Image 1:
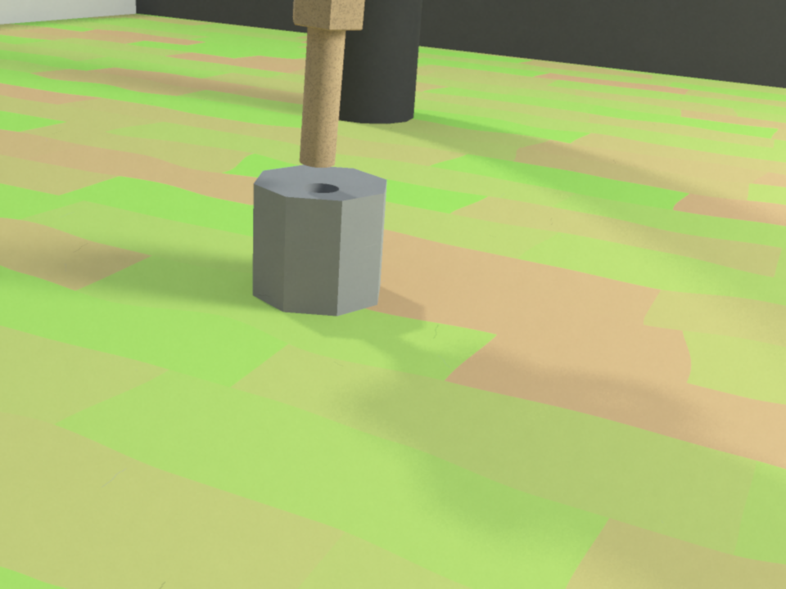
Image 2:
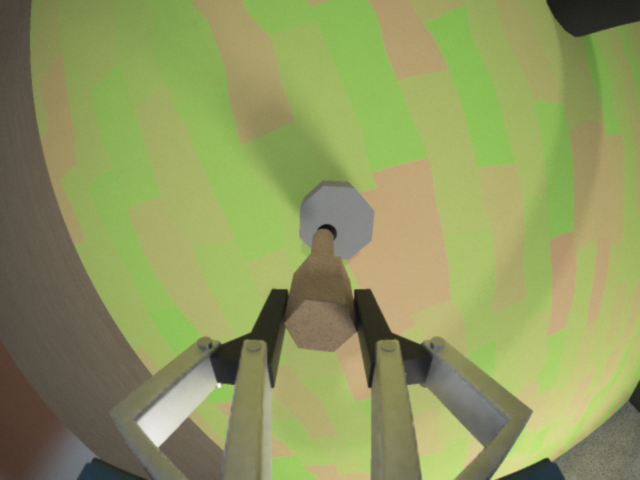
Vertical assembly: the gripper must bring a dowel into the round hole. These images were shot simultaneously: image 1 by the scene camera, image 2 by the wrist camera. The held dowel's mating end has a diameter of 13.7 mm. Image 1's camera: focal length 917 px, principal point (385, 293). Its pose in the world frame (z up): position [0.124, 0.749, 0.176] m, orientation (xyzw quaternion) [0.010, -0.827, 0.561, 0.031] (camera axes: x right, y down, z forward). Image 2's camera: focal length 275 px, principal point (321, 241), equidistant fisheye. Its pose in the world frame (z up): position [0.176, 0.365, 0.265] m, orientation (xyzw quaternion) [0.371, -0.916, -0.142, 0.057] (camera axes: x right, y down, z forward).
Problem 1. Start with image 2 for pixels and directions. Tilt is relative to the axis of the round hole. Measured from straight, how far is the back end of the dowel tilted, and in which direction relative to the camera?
4°, away from the camera
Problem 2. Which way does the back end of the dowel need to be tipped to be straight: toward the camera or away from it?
The back end needs to be tipped toward the camera.
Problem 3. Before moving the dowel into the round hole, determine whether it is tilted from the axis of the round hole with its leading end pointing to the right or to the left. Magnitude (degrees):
right, 1°
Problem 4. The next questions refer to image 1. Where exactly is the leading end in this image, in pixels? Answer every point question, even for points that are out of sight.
(317, 162)
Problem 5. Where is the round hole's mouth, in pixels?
(320, 188)
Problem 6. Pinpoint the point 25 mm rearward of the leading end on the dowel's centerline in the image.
(321, 97)
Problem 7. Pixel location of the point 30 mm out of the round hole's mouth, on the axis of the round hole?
(323, 111)
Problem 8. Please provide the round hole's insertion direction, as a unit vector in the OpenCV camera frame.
[-0.06, 0.93, 0.37]
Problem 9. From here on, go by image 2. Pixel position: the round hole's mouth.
(326, 234)
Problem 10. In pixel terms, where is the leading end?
(323, 238)
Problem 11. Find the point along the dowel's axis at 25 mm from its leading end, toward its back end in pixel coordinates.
(322, 254)
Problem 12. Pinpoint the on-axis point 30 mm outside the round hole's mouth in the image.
(327, 247)
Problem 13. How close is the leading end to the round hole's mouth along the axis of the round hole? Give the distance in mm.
10.7 mm
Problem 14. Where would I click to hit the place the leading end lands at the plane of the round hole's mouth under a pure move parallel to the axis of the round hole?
(323, 234)
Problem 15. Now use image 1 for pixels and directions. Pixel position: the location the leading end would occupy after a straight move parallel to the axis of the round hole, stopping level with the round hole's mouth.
(316, 189)
